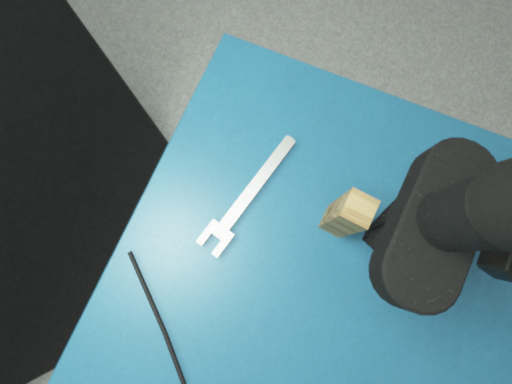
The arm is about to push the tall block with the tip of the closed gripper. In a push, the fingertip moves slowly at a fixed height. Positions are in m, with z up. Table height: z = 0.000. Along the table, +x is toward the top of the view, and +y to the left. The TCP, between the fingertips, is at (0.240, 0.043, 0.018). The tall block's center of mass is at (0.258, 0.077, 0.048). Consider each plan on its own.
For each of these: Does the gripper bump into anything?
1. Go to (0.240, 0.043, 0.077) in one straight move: No
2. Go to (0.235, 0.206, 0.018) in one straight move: Yes
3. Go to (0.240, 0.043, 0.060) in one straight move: No
